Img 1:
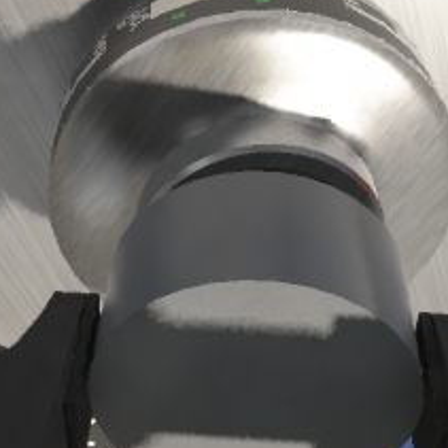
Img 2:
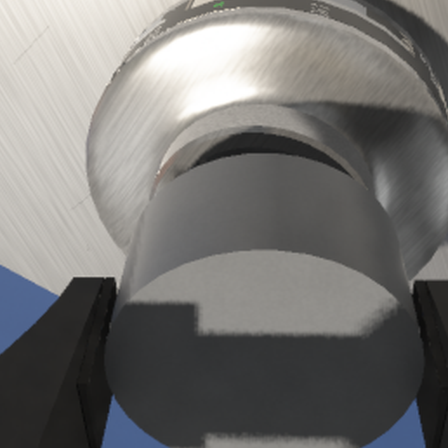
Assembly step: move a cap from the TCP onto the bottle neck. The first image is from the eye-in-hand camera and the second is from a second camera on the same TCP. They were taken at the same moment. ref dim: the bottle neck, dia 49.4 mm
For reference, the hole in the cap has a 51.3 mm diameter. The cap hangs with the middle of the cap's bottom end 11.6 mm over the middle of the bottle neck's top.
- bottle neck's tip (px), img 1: [261, 251]
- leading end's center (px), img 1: [256, 289]
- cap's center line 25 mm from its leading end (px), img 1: [254, 392]
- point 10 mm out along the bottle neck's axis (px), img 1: [266, 285]
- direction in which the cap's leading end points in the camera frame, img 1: [0.06, -0.65, 0.76]
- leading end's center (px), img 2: [264, 266]
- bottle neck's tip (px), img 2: [260, 227]
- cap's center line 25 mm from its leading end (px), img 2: [263, 362]
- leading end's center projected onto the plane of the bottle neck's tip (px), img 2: [270, 230]
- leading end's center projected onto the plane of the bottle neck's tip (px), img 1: [250, 248]
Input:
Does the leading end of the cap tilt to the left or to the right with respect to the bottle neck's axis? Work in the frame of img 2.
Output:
left
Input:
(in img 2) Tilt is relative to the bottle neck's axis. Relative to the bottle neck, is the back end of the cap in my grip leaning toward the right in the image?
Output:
Yes
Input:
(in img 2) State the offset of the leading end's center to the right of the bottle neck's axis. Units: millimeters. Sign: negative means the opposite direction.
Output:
2.2
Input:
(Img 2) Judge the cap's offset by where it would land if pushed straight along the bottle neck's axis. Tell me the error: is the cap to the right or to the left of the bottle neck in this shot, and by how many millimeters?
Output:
To the right, 2.2 millimeters
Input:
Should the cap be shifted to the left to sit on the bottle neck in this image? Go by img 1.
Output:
No
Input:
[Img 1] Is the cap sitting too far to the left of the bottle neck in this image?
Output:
Yes
